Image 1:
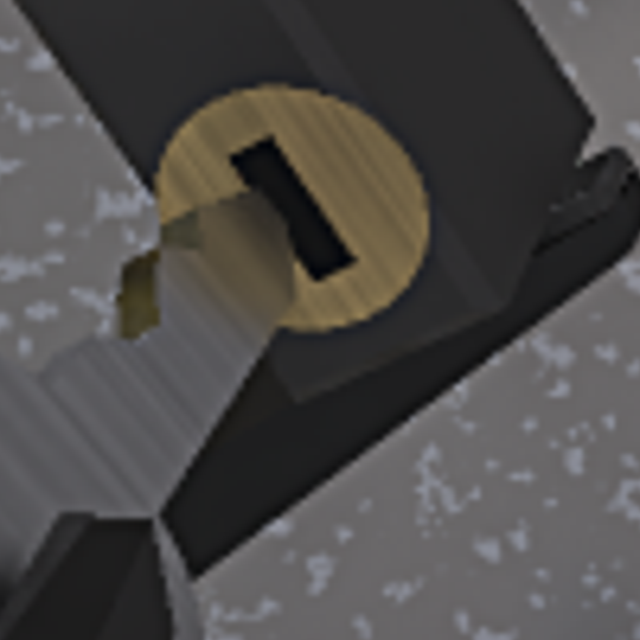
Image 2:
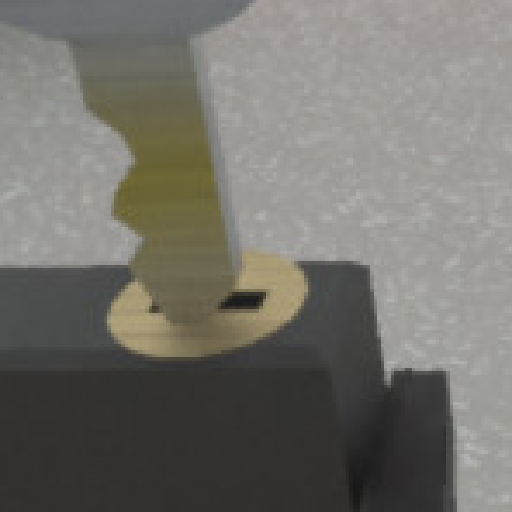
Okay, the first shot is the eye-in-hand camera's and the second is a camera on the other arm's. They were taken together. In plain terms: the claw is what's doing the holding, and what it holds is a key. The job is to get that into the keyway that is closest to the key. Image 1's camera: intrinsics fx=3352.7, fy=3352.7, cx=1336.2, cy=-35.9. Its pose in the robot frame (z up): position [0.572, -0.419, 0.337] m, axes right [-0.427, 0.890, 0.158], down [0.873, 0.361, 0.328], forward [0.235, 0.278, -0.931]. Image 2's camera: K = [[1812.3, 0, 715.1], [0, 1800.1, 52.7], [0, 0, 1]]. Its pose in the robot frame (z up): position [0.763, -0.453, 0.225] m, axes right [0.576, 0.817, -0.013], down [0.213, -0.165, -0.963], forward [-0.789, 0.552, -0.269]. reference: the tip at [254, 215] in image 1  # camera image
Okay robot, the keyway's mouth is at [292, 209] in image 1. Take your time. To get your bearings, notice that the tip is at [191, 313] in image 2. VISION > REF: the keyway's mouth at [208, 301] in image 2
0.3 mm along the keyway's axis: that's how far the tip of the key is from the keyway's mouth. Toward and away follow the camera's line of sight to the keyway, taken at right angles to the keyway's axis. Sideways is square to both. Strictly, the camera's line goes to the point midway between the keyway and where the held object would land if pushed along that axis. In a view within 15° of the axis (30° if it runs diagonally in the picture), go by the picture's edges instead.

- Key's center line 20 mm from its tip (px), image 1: [101, 434]
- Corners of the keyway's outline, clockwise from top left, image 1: [226, 156], [271, 134], [358, 262], [313, 283]
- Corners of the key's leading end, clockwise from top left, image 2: [178, 303], [211, 302], [203, 323], [170, 324]
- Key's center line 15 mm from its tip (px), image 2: [153, 130]
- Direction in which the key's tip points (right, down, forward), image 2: [0.02, 0.87, 0.49]
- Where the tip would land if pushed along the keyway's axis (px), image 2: [191, 316]
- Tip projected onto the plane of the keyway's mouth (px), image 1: [255, 213]

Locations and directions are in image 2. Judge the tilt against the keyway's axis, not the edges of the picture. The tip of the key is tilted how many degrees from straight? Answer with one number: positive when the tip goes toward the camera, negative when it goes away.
-4.0°

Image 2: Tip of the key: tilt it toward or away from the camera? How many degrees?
Toward, 4.0°

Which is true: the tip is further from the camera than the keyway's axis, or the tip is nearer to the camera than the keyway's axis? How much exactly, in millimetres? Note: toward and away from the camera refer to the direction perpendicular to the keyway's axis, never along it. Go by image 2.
Nearer, 1 mm

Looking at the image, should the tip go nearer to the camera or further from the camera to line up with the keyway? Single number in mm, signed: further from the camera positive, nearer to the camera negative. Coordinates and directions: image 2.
1
